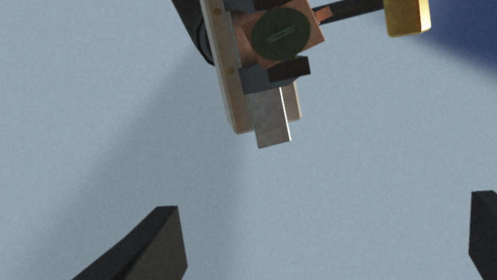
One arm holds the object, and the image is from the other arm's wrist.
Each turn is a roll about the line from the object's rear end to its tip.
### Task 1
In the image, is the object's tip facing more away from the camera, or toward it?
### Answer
Toward
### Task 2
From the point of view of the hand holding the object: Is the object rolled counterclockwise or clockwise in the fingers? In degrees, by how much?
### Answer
Clockwise, 15 deg
